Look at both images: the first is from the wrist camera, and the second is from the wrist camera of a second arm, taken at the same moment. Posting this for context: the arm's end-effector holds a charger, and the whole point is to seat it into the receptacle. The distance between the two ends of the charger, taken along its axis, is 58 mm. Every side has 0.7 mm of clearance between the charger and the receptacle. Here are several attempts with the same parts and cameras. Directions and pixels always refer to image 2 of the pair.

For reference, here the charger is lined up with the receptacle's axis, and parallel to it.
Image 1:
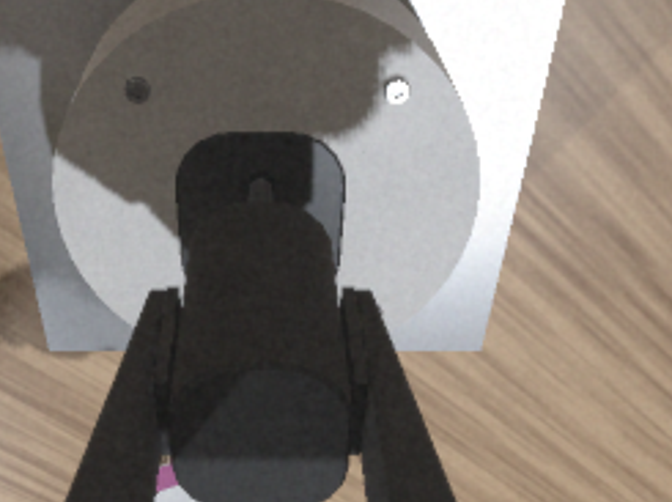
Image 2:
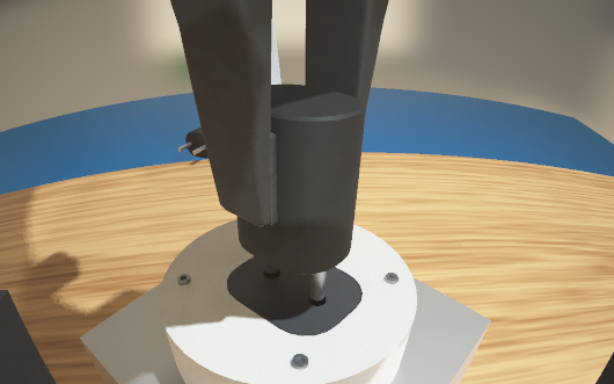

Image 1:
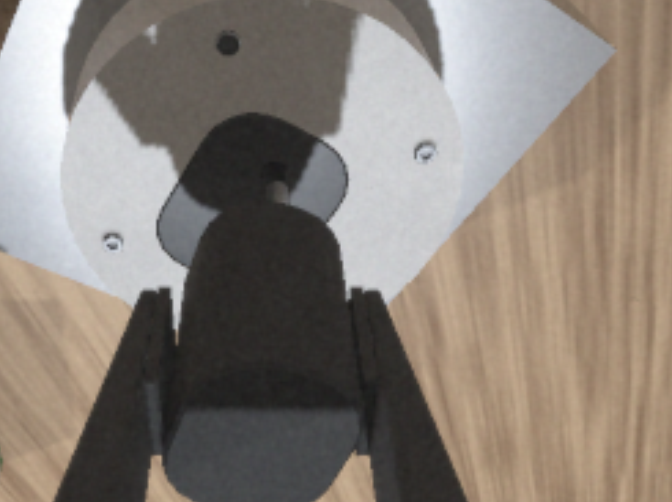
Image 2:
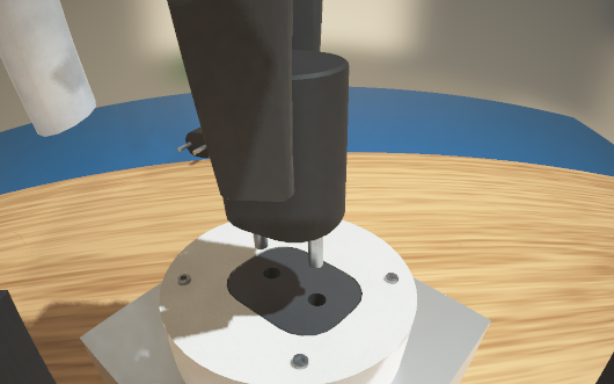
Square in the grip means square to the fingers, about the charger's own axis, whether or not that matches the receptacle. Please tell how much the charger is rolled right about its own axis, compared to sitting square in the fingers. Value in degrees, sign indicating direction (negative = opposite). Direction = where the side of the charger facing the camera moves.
-20
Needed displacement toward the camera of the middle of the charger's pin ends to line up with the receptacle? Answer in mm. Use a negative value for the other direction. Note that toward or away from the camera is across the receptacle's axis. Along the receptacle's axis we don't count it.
1.7
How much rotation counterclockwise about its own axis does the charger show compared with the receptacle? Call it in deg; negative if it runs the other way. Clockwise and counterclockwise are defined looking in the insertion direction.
11
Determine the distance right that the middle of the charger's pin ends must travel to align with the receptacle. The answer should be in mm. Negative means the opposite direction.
1.8
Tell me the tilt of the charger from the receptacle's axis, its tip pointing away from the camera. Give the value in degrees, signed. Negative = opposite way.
3
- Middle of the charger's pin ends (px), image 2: (287,255)
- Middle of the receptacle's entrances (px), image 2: (293,285)
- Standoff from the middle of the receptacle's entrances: 10.9 mm

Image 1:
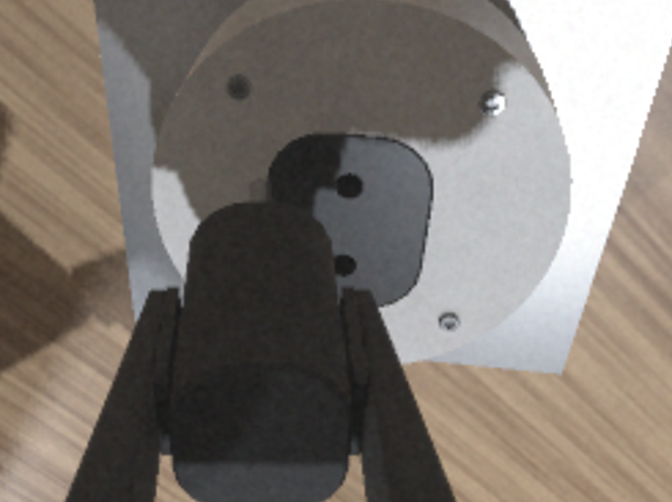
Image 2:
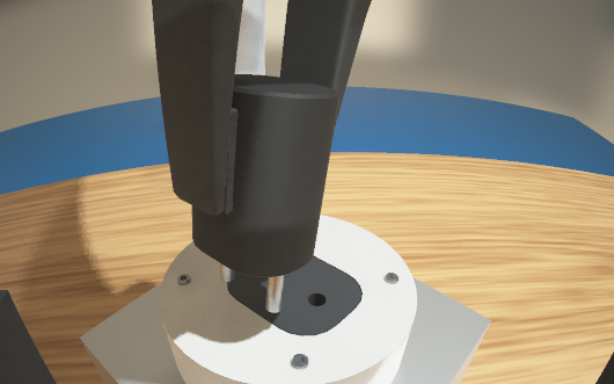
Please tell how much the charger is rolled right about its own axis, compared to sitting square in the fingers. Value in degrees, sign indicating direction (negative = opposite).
0
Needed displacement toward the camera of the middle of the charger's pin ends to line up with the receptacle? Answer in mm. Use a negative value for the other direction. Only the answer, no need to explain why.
-10.2
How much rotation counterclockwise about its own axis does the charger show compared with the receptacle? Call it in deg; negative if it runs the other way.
0
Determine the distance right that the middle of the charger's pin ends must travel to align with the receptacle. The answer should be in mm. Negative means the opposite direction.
13.4
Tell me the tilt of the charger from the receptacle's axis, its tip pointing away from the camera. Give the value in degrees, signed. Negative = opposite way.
-6
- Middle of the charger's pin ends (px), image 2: (249,293)
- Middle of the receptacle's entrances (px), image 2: (293,285)
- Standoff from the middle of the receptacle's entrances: 6.8 mm
